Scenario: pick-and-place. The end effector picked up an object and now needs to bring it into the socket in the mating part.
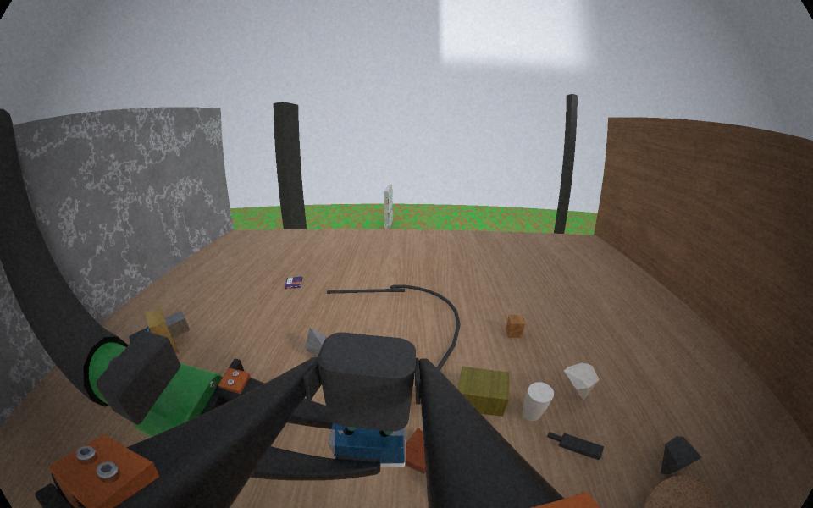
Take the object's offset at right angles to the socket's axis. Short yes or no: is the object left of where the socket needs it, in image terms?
No

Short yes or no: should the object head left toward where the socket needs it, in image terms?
Yes

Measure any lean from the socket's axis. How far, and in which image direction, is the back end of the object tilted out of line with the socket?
5.0° to the right
